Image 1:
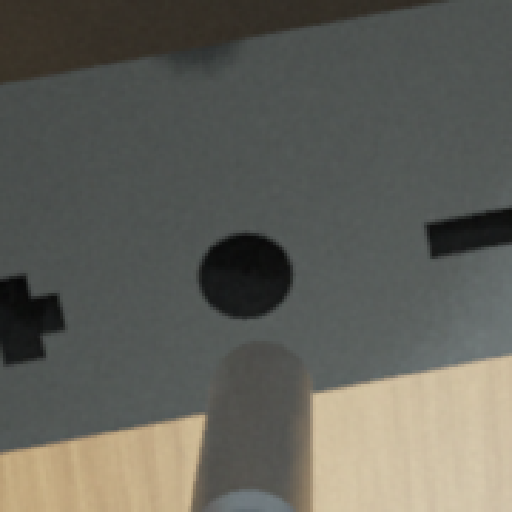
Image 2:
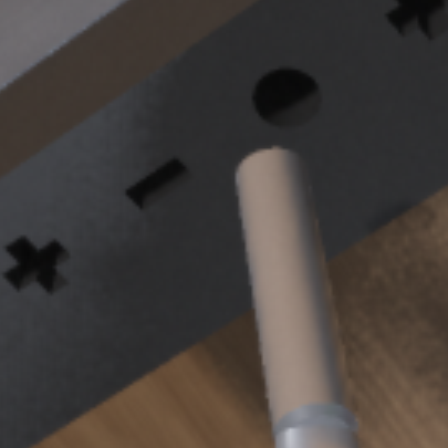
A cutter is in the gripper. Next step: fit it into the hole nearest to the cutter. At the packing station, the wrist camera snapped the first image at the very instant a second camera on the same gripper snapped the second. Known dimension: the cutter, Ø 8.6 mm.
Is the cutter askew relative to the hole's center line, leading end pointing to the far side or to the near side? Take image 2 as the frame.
Near side
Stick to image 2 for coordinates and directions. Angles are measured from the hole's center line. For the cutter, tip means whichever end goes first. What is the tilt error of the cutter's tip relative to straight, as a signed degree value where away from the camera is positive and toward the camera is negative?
-12°
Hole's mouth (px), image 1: [245, 276]
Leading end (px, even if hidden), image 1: [261, 389]
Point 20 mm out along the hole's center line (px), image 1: [247, 395]
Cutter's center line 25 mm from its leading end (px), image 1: [252, 494]
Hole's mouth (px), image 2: [287, 98]
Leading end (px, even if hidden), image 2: [270, 169]
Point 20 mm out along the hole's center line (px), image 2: [282, 184]
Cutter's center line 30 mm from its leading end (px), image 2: [306, 376]
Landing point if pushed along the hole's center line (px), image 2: [275, 95]
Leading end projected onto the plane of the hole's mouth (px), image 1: [258, 286]
